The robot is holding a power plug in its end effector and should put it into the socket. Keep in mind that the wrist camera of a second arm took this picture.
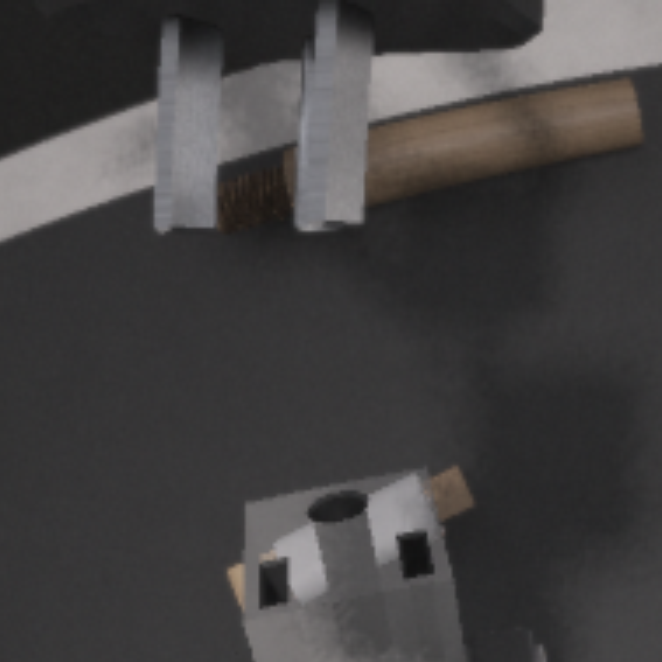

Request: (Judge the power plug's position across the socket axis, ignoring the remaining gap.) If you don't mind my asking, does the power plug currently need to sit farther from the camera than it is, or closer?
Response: farther
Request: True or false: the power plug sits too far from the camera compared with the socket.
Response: False
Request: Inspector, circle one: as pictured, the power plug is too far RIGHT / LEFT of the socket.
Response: Right
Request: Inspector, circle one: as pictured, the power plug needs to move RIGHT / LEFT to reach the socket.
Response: Left
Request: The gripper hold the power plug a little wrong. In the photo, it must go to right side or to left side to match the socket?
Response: Left side
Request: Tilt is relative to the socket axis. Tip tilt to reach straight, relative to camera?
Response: 17° away from the camera.
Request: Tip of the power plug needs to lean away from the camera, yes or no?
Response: Yes
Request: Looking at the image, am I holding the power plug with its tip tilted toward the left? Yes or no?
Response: Yes
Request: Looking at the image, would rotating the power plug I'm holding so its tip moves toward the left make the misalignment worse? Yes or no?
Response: Yes
